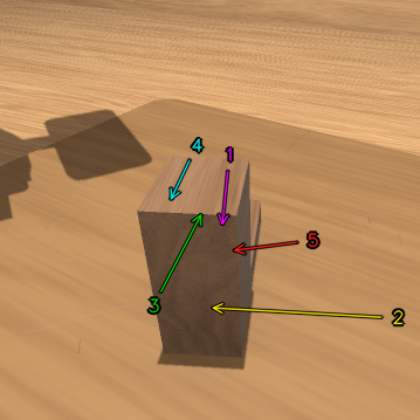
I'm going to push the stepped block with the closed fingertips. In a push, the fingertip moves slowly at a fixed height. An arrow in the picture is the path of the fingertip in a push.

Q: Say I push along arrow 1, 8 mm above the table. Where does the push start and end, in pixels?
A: From (227, 171) to (222, 224)

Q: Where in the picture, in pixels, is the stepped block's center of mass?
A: (211, 252)

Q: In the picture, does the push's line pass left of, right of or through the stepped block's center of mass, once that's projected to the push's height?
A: Through it

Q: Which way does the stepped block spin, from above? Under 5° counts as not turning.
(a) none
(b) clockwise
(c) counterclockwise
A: a
